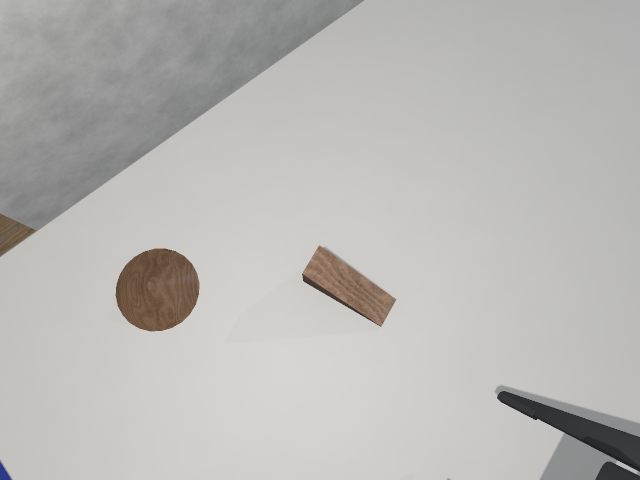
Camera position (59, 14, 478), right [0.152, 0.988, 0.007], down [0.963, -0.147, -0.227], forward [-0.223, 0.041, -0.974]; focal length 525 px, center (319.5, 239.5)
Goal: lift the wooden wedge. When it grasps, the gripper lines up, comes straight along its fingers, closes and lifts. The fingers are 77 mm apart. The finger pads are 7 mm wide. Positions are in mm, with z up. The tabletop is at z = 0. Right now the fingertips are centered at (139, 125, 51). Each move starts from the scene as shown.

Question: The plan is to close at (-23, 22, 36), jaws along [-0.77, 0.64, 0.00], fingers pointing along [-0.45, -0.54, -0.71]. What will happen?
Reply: It's held firmly, and lifts cleanly.

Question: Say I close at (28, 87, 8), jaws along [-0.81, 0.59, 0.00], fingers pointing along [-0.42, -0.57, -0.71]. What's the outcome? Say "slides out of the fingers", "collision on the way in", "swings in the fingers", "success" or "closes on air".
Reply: closes on air

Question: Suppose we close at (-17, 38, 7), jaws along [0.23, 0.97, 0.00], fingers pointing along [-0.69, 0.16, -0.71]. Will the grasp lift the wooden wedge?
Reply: No

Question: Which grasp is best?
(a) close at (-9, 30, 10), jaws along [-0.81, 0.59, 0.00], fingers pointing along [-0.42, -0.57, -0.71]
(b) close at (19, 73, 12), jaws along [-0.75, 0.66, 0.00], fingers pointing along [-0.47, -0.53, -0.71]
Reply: (a)

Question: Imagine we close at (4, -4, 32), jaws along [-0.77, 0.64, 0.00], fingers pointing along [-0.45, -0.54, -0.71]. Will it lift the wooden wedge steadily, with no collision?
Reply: No

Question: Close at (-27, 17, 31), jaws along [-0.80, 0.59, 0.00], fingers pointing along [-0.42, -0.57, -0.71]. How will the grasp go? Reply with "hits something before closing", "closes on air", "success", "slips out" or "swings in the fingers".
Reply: success
